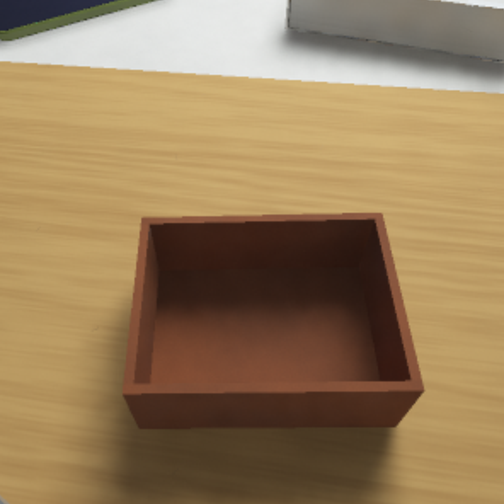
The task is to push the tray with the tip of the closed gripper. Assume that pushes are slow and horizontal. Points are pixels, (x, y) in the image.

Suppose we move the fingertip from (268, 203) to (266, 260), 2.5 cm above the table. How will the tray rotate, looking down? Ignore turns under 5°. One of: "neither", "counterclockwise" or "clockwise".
neither
